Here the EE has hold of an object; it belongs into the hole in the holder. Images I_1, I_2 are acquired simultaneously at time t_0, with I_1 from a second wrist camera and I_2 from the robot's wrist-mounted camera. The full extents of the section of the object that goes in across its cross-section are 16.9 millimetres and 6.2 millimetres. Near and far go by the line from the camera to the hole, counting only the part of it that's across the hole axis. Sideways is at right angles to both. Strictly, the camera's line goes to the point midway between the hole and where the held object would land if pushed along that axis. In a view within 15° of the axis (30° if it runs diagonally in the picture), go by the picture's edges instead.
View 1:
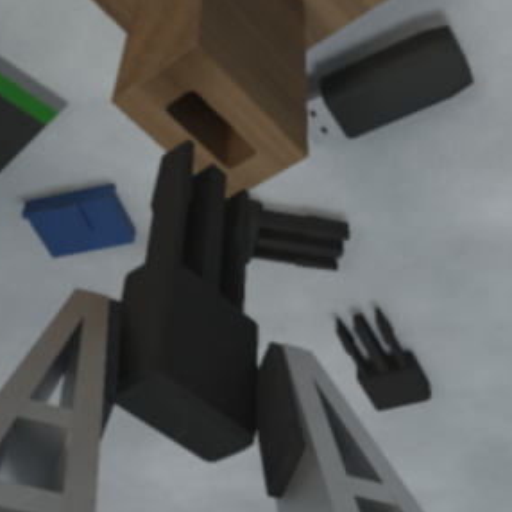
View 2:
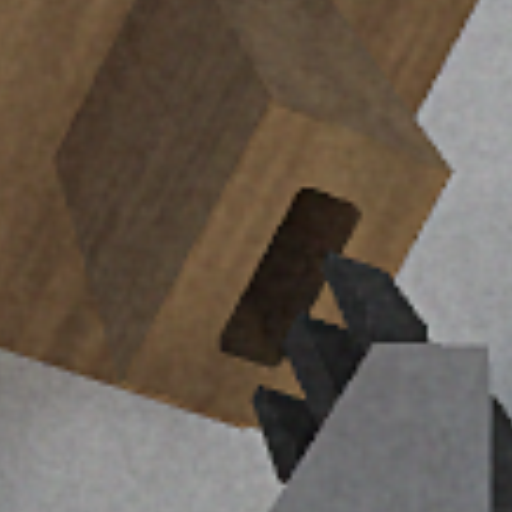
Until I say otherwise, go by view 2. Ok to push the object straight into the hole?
Yes. It's lined up and straight, so push it straight in.
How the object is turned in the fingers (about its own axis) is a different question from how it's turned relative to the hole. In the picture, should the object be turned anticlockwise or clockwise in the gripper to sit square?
anticlockwise
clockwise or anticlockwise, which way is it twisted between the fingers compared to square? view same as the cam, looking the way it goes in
clockwise
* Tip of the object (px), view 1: (206, 175)
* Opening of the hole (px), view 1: (211, 131)
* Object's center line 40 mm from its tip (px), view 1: (185, 380)
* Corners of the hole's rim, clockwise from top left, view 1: (162, 108), (192, 88), (258, 153), (228, 170)
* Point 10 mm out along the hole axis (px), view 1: (207, 169)
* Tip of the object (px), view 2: (319, 336)
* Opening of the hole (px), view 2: (289, 278)
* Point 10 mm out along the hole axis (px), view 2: (314, 328)
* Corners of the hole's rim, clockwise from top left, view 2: (301, 183), (366, 208), (278, 371), (212, 348)
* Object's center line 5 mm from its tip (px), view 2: (333, 363)
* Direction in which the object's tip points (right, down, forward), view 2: [-0.32, -0.28, 0.91]
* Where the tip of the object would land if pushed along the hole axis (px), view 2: (291, 279)
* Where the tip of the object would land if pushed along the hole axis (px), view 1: (210, 131)
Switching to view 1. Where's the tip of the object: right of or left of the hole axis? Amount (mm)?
0 mm
